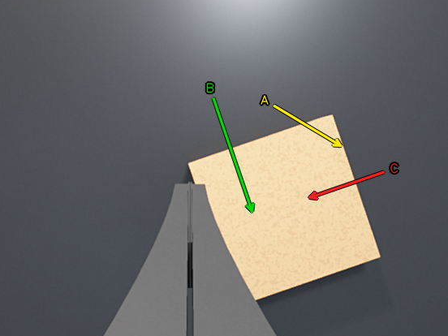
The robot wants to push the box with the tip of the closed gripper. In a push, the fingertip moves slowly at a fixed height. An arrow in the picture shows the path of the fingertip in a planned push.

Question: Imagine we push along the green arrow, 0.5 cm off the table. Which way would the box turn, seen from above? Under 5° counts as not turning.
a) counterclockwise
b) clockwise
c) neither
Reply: a
